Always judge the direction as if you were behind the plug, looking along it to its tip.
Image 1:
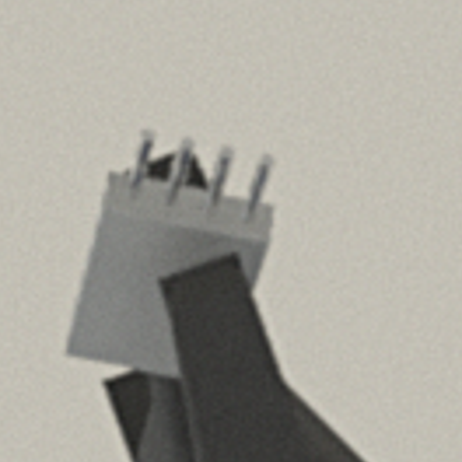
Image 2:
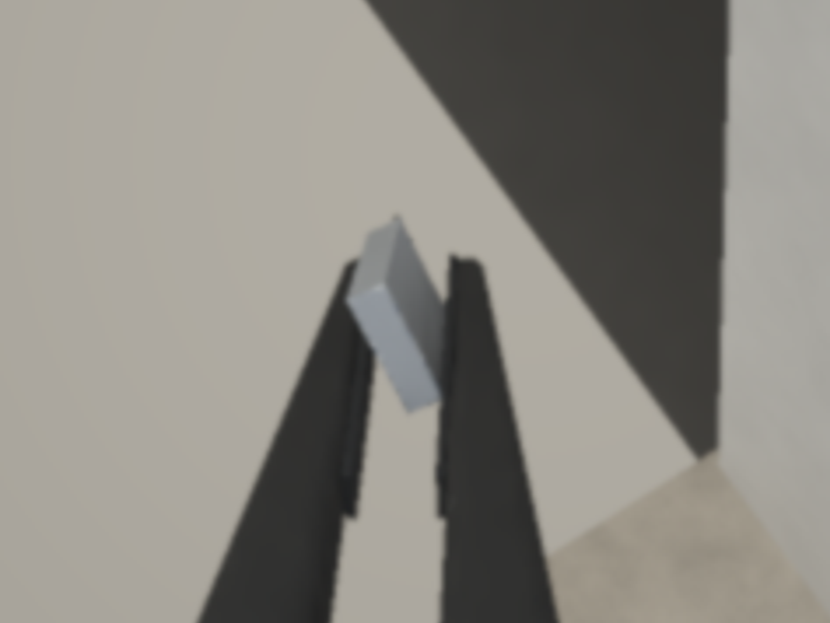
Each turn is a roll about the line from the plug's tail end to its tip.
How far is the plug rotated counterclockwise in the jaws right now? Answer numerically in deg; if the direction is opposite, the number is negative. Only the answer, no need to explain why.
25
